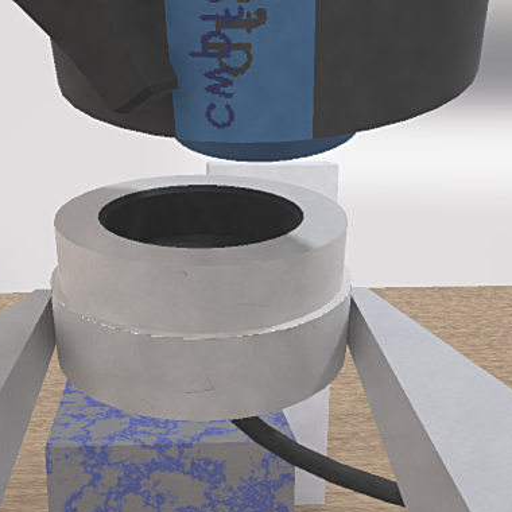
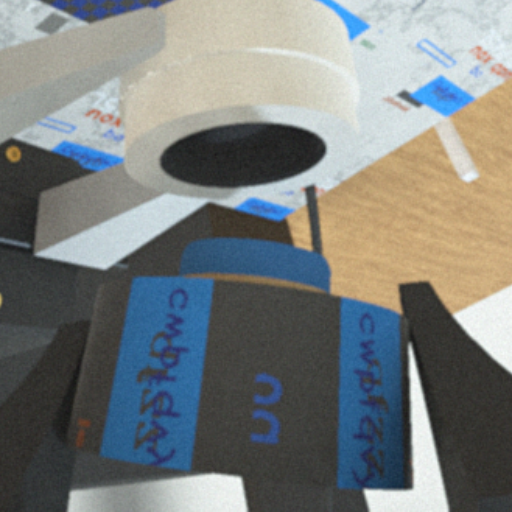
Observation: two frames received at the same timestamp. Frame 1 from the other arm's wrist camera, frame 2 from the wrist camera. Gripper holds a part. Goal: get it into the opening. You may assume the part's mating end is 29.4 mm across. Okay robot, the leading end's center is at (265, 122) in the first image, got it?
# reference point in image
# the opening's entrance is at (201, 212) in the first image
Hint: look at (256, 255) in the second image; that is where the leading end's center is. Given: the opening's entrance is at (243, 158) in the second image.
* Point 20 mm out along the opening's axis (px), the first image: (200, 86)
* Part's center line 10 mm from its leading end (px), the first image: (263, 54)
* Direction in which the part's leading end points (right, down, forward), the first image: [0.05, 0.80, 0.59]
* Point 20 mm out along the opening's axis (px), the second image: (251, 266)
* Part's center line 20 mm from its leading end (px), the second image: (246, 376)
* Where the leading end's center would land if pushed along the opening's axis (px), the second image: (250, 177)
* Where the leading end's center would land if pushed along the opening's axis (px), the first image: (261, 223)
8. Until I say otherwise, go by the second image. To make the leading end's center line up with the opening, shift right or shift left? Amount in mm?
Left, 1.1 mm
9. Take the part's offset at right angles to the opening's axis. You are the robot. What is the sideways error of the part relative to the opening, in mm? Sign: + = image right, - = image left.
+1.1 mm
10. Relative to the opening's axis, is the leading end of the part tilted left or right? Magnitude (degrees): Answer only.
Right, 10°
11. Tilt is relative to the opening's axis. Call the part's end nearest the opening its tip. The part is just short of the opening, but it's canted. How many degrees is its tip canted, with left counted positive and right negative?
-10°
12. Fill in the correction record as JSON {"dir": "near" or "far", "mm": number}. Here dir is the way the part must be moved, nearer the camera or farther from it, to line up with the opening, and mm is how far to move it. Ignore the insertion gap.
{"dir": "near", "mm": 10.9}
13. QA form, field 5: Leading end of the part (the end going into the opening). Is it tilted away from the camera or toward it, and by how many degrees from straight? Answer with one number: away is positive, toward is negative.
-3°
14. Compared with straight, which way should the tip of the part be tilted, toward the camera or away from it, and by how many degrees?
Away from the camera, 3°
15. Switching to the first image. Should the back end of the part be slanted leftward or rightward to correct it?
It should be slanted rightward.
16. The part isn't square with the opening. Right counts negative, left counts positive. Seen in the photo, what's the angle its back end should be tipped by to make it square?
-3°
